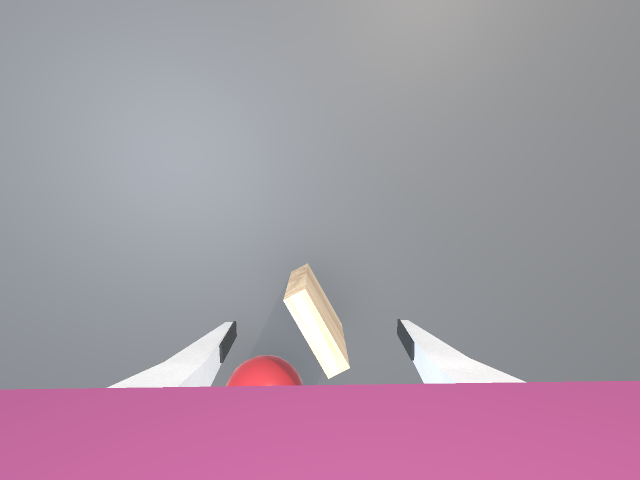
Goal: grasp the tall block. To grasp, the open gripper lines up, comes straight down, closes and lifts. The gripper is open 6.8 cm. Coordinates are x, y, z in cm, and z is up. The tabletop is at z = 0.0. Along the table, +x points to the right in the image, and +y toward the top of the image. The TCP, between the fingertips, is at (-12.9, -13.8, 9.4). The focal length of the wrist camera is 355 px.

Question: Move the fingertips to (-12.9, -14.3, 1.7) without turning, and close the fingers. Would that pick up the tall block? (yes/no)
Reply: yes
